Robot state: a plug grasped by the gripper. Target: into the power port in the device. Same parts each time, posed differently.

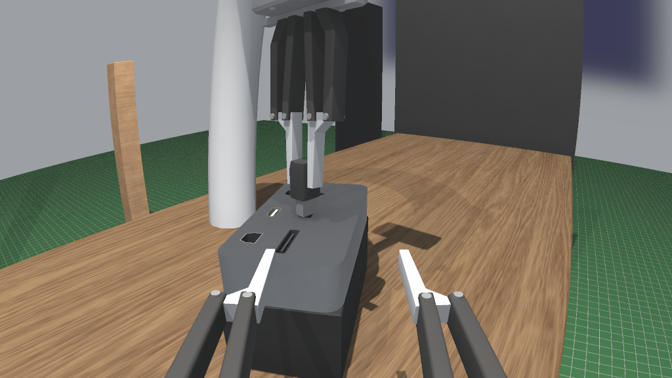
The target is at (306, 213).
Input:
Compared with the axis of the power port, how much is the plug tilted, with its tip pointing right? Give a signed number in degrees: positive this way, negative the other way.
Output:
0

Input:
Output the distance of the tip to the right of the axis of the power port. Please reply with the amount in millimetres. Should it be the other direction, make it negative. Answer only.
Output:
0

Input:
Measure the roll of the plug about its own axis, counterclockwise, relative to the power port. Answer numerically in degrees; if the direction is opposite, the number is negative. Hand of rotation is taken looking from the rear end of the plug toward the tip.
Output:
-33

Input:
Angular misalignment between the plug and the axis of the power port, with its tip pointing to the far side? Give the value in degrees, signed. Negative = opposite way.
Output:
0

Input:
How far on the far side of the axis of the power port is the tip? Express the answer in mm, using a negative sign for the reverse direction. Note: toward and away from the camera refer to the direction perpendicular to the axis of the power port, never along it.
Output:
-5
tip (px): (305, 213)
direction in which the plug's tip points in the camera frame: [0.00, 0.95, 0.30]
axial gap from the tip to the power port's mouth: 2 mm

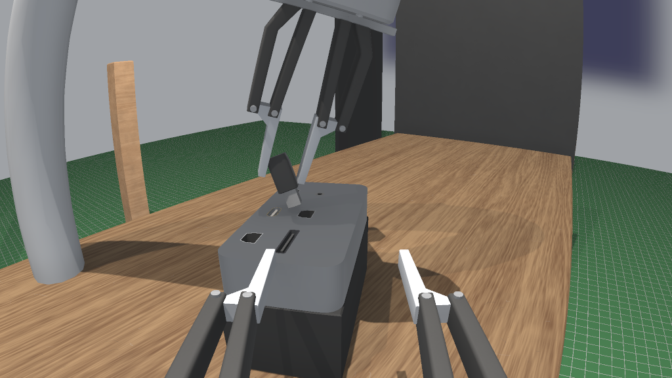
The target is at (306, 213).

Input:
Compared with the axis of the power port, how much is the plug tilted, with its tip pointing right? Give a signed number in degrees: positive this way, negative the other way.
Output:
19

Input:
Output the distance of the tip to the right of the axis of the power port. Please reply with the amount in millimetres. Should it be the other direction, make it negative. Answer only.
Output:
-8

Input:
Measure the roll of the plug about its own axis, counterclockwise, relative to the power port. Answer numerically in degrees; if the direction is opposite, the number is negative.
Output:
14

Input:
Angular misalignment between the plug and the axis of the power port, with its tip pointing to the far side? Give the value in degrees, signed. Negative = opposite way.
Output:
-9

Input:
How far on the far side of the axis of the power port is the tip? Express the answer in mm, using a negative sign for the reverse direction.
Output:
5
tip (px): (295, 204)
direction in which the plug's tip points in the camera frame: [0.34, 0.92, 0.17]
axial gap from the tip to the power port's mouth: 6 mm

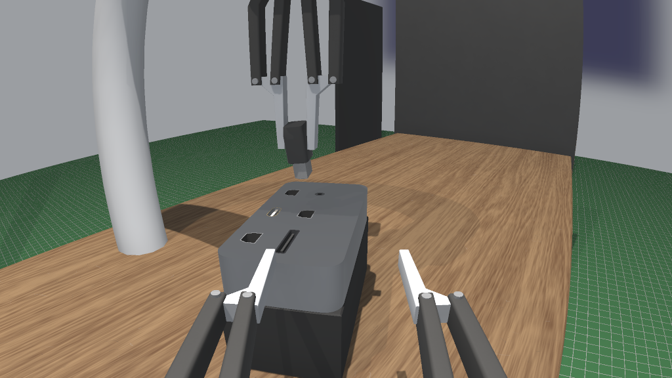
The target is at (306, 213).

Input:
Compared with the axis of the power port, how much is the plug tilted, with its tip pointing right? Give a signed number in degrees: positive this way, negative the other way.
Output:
8

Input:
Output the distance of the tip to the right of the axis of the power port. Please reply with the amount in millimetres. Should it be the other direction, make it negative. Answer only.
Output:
-1

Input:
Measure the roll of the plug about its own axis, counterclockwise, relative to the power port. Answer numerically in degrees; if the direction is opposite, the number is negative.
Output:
-1

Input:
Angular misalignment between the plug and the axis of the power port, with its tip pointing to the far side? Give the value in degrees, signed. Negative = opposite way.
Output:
6

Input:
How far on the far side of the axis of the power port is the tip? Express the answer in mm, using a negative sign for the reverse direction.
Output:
6
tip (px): (303, 175)
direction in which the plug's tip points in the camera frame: [0.13, 0.90, 0.41]
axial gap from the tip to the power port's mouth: 29 mm

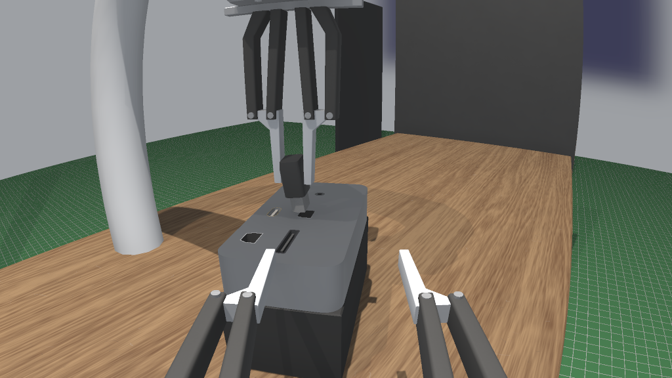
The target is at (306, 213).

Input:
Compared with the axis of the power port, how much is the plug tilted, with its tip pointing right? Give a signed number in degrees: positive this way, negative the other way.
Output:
8

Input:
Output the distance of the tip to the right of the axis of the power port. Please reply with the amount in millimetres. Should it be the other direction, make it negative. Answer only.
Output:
-4

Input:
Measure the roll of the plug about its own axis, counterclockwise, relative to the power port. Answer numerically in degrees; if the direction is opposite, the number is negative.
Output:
-1

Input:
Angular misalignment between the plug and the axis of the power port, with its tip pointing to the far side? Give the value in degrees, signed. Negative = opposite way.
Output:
5
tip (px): (301, 208)
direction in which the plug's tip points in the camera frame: [0.14, 0.91, 0.39]
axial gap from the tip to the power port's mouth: 5 mm

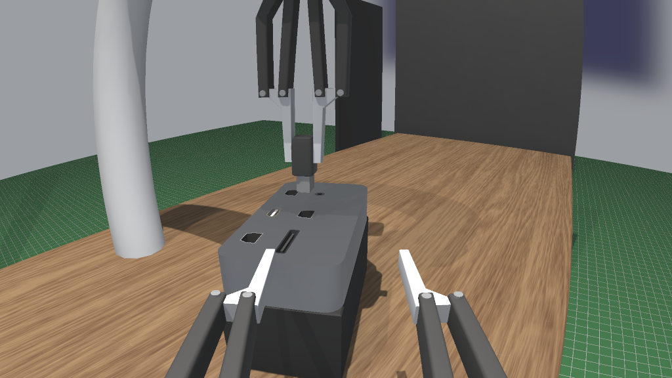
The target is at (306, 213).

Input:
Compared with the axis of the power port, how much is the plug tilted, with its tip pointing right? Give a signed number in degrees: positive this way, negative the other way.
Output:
0

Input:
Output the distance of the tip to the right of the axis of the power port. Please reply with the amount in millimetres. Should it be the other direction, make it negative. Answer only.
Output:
0

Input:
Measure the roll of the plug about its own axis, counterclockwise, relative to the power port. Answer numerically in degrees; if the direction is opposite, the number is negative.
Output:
0

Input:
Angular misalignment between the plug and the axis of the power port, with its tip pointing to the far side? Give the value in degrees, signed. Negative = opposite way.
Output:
0

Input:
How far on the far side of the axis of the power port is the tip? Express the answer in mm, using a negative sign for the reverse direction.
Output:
0
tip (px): (305, 189)
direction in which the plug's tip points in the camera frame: [0.00, 0.95, 0.30]
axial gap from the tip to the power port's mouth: 19 mm

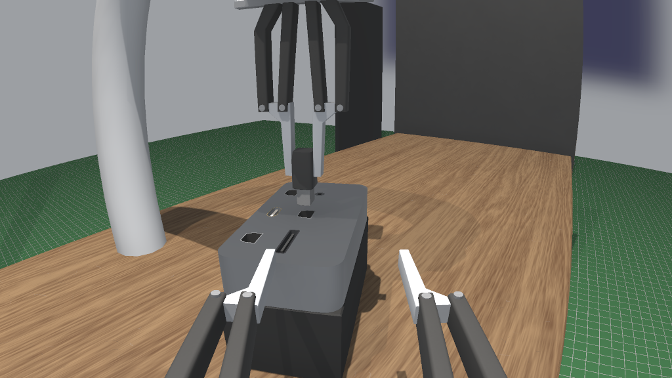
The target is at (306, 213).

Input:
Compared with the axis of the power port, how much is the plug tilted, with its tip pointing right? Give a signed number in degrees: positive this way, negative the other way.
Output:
0

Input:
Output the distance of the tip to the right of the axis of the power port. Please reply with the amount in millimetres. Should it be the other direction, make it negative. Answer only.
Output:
0

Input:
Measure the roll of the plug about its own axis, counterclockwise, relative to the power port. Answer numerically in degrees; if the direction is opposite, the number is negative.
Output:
0

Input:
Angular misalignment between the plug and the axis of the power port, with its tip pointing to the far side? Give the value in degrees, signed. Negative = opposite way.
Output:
0

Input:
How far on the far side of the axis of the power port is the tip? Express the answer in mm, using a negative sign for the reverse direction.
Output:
0
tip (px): (305, 202)
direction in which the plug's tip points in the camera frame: [0.00, 0.95, 0.30]
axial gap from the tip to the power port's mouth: 9 mm

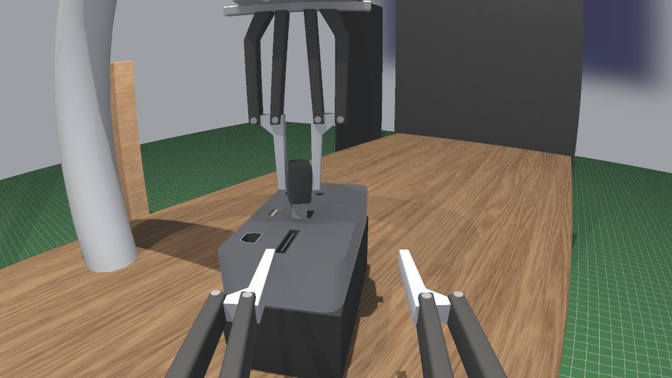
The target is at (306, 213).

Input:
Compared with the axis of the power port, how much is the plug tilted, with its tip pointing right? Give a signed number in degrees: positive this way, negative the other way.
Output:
-4

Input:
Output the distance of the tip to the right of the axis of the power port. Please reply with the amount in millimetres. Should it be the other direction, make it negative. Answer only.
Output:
-6

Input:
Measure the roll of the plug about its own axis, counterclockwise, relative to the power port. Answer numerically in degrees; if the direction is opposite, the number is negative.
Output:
25

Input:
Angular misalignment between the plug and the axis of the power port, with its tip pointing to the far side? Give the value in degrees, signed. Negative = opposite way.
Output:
5

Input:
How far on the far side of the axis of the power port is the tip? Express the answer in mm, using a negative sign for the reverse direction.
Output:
-7
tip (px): (298, 214)
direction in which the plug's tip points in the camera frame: [-0.07, 0.92, 0.38]
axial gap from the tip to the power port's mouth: 2 mm

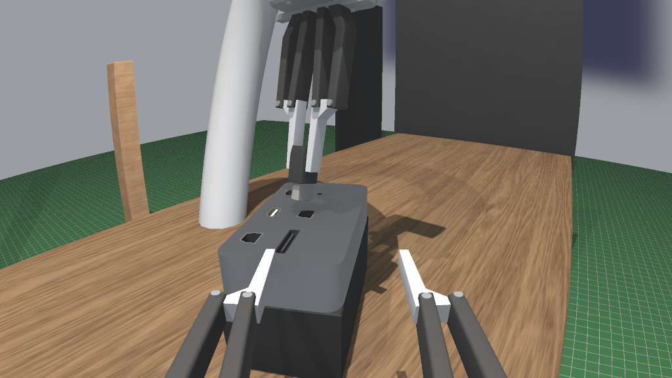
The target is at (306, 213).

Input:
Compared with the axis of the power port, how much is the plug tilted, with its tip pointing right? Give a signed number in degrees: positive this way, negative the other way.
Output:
-7

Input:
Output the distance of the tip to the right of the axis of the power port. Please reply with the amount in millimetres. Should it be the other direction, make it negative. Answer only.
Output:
-4

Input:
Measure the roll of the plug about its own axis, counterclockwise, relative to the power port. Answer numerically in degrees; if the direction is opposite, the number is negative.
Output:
-32

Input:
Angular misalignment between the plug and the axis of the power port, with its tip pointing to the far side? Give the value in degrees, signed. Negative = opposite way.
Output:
-11

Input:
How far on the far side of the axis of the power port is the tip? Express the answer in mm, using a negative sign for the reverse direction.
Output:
3
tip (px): (300, 199)
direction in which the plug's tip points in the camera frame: [-0.10, 0.99, 0.10]
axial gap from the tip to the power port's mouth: 11 mm
